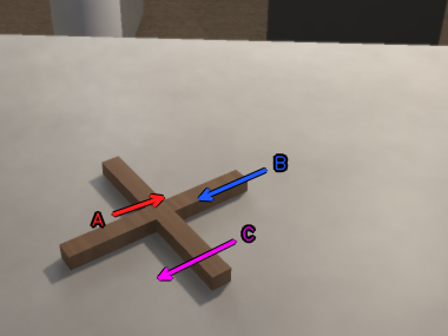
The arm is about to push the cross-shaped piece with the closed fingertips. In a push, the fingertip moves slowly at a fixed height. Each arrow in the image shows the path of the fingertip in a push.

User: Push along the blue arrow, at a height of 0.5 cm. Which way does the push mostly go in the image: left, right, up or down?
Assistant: left

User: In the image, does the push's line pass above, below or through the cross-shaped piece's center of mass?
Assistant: Through it

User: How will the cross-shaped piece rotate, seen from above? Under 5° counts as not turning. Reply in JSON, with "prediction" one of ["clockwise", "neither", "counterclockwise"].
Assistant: {"prediction": "neither"}
